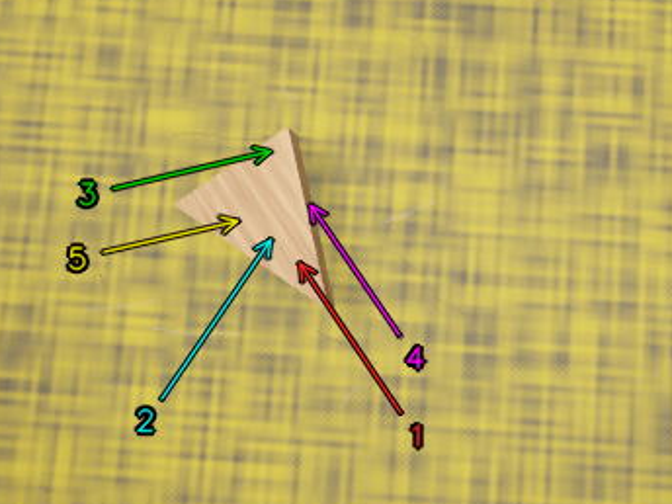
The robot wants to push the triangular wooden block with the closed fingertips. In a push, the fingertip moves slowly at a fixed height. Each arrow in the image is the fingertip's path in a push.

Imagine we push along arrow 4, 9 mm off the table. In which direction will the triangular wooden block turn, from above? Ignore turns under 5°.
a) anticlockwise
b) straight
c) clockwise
b
